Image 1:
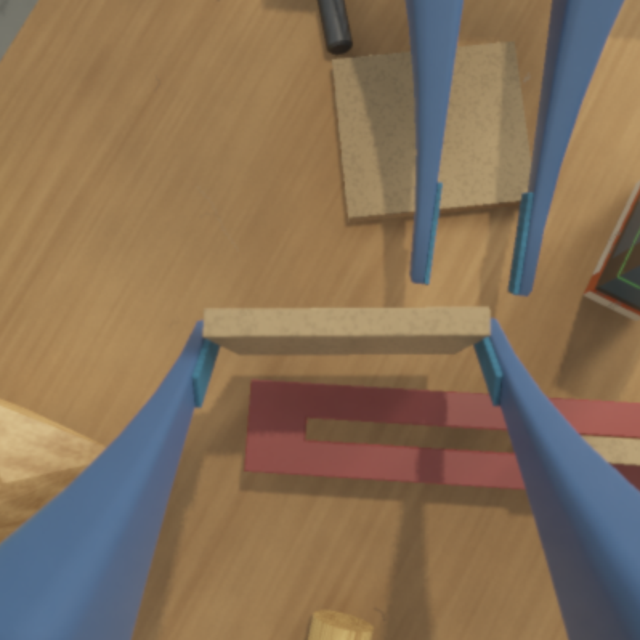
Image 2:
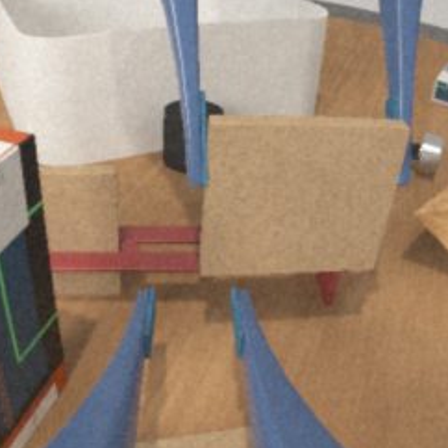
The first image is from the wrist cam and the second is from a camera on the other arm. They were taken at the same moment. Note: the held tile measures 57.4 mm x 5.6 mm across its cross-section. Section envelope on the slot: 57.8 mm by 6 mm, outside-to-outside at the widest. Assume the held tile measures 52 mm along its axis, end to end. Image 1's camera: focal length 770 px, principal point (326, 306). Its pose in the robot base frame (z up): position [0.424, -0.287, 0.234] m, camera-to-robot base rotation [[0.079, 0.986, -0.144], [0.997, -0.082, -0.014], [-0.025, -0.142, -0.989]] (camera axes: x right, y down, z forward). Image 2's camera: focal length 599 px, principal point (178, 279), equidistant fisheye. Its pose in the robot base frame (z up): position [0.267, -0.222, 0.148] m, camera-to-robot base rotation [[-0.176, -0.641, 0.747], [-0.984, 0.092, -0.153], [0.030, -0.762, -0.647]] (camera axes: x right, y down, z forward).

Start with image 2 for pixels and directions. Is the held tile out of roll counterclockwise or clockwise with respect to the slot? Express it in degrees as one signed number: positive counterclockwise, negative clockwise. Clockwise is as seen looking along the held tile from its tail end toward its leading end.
4

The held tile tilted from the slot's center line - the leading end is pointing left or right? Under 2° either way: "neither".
neither

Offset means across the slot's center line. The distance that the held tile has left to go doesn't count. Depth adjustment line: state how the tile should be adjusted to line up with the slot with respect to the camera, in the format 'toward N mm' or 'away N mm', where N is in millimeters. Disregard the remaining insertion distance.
away 18.4 mm

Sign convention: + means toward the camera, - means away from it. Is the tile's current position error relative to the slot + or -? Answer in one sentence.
The error is +.
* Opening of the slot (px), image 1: (411, 435)
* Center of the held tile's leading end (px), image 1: (346, 344)
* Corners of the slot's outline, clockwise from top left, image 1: (306, 418), (518, 431), (517, 453), (305, 440)
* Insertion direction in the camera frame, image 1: [0.03, 0.14, 0.99]
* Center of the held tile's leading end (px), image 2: (288, 267)
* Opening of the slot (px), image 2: (221, 246)
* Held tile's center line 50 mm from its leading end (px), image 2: (313, 125)
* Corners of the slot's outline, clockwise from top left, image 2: (139, 240), (298, 241), (301, 251), (139, 251)
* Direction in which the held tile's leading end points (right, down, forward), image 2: [-0.03, 0.77, 0.64]
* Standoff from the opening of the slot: 8.9 mm
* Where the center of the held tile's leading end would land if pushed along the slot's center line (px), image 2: (284, 288)
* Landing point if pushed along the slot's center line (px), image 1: (346, 347)
